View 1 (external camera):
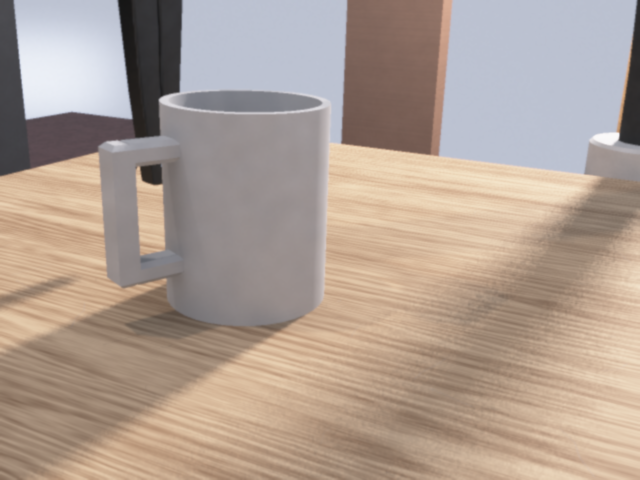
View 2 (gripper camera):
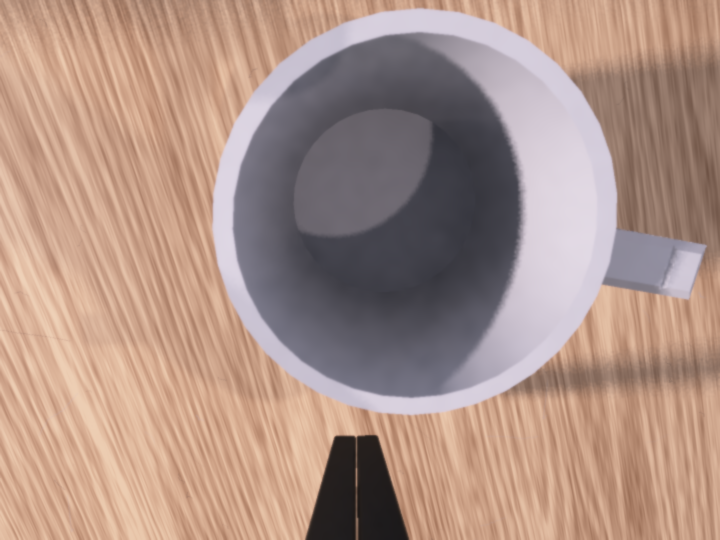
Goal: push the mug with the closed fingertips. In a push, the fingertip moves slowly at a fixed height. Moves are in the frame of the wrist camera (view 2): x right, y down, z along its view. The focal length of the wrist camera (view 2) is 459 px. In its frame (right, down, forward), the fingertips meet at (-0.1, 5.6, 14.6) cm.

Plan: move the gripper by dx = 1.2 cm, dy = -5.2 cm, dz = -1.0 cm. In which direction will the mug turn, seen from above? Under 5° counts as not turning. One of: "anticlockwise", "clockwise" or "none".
none

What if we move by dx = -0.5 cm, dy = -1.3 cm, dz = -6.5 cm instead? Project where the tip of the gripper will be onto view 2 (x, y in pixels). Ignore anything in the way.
(324, 514)

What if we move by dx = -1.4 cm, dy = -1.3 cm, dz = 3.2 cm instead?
(320, 380)

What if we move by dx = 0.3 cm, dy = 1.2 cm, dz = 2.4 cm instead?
(365, 454)
